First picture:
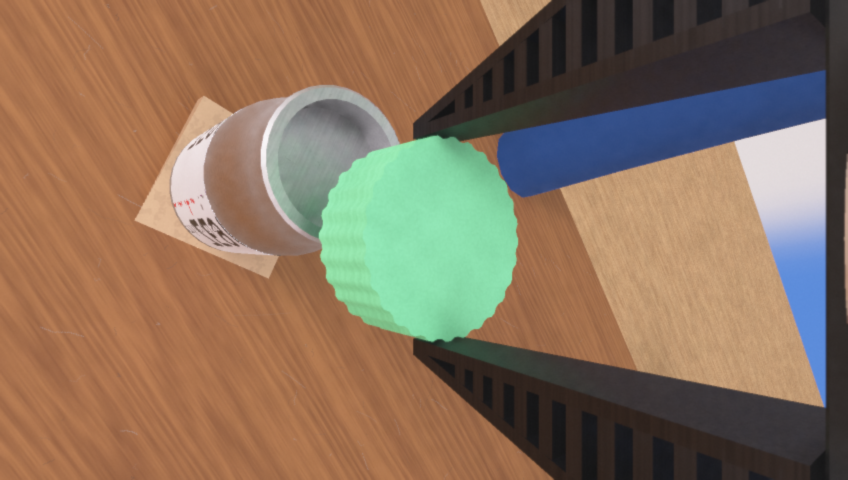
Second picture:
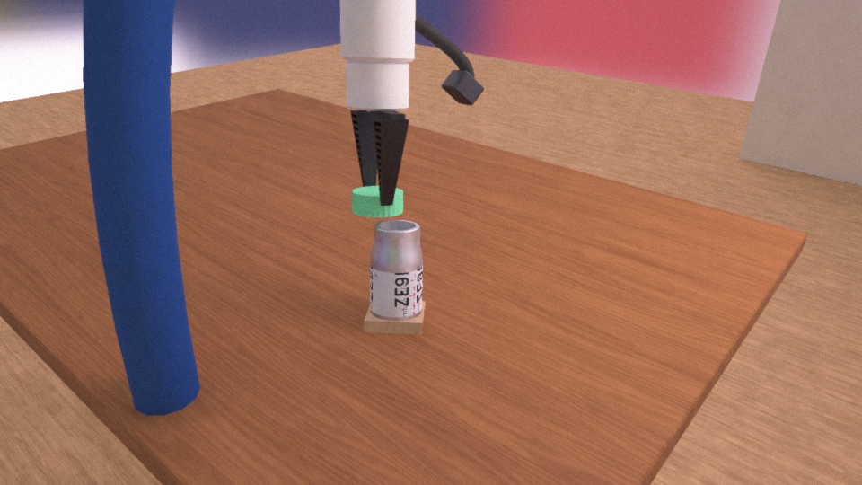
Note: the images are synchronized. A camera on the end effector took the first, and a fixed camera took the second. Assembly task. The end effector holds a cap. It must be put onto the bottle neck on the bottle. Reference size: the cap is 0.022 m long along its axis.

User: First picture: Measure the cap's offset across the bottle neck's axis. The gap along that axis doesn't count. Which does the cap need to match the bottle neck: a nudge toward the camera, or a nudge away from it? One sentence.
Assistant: It needs a nudge toward the camera.

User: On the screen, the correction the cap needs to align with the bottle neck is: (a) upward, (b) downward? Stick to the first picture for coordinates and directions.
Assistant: (a) upward

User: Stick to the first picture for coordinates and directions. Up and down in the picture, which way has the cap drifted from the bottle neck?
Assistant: Down

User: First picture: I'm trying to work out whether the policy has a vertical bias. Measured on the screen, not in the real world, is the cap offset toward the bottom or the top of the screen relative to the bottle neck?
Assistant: Bottom
